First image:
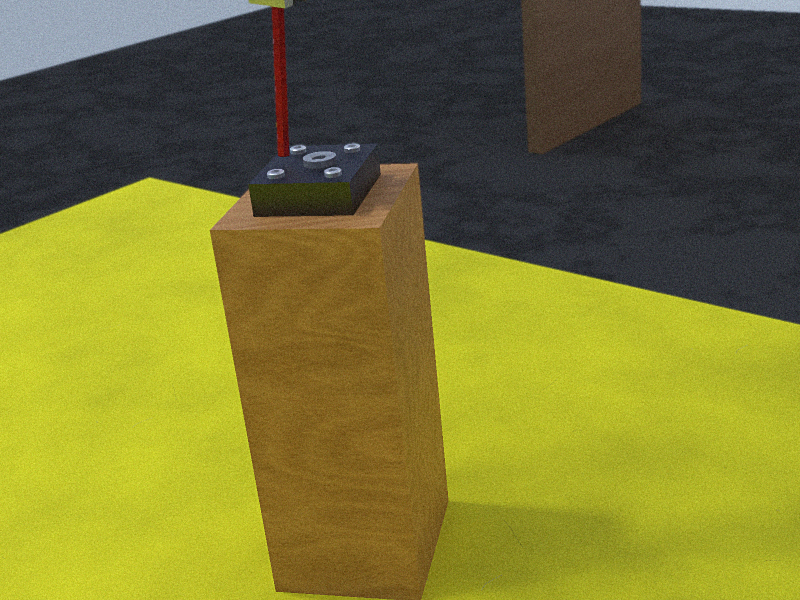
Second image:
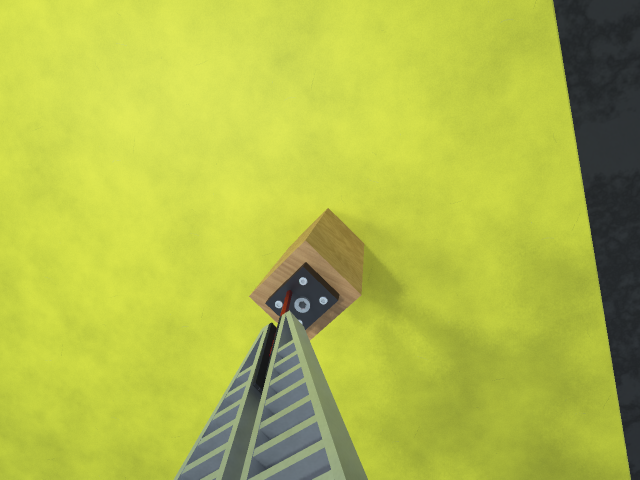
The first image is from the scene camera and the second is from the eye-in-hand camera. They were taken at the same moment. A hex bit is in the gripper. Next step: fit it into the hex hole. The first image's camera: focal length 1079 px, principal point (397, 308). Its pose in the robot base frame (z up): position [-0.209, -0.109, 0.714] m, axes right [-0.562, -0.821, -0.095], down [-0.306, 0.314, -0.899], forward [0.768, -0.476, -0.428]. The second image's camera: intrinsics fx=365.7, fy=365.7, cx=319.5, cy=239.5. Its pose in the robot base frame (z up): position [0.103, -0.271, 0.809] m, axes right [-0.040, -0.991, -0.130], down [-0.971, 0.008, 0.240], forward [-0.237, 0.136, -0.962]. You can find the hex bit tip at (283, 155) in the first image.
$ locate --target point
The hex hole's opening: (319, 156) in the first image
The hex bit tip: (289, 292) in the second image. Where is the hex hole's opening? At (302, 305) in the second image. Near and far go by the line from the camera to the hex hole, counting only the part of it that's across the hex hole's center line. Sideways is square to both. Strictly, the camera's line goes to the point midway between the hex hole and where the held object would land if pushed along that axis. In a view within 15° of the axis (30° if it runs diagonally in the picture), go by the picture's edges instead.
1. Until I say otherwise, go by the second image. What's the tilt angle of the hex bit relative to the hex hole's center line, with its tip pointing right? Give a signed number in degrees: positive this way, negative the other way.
-6
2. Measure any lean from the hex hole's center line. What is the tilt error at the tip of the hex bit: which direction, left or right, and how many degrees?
Left, 6°
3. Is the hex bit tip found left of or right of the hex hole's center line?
Left
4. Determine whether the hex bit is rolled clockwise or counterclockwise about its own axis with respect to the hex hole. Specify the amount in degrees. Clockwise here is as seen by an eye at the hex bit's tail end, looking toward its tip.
Unclear from this view: probably between 41 degrees clockwise and 0 degrees. I'd look again from closer, or from another side.
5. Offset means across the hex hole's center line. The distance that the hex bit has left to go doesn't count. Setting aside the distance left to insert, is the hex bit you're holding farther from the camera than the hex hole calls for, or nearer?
Nearer
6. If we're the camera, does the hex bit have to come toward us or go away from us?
away from us
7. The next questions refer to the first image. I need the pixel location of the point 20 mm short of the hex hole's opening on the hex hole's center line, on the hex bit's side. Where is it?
(309, 78)
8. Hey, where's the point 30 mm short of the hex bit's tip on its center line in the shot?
(278, 35)
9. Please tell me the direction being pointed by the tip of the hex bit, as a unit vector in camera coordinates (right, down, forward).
[0.00, 0.93, 0.37]
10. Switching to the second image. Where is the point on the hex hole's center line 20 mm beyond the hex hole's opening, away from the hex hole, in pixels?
(294, 322)
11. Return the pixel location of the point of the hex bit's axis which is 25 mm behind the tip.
(284, 313)
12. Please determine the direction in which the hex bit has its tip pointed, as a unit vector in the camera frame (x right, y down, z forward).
[0.02, -0.24, 0.97]
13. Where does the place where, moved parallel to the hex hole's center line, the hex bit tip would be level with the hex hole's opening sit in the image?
(289, 292)
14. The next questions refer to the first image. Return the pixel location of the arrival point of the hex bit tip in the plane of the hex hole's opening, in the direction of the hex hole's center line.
(283, 157)
